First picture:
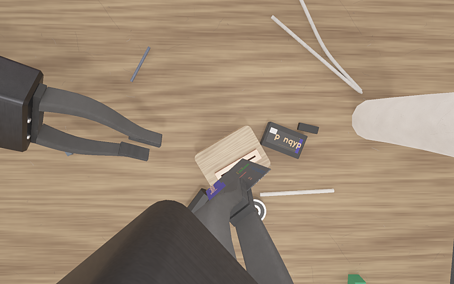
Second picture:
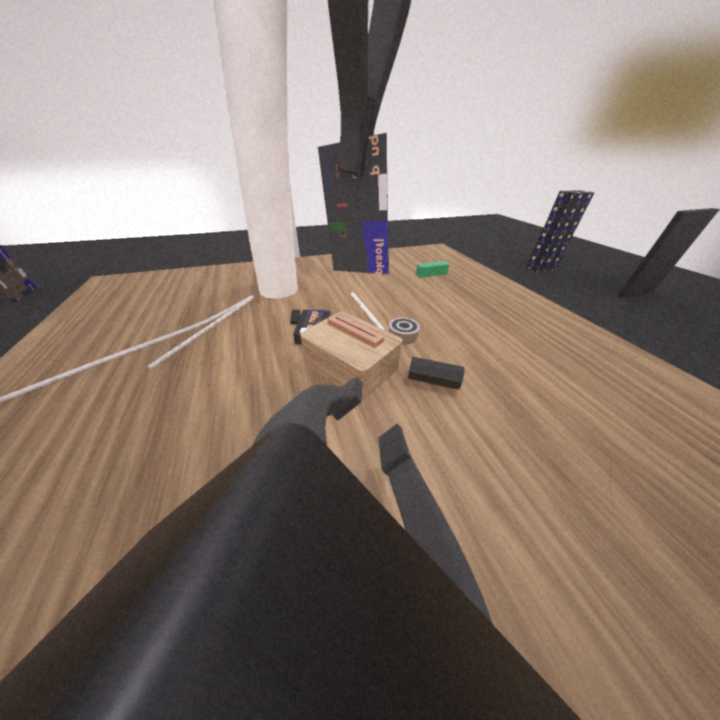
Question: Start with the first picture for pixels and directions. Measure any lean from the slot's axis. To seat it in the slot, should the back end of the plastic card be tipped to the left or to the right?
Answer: left
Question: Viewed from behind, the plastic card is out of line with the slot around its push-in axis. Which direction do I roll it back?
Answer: Clockwise
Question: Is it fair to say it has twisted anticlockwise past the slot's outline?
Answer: Yes
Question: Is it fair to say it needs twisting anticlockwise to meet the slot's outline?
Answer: No
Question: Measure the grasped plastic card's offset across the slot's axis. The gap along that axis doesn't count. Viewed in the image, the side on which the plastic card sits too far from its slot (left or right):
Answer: Left
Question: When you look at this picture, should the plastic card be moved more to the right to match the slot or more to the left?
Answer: right
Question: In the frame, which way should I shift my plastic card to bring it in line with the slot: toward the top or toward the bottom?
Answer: bottom
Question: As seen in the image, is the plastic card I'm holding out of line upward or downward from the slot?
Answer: upward
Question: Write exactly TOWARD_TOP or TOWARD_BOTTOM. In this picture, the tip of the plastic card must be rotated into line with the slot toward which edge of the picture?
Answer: TOWARD_TOP
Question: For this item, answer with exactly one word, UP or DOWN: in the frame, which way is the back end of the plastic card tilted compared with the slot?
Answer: UP
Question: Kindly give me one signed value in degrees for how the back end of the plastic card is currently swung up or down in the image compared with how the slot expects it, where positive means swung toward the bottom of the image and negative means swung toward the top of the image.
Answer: -3°
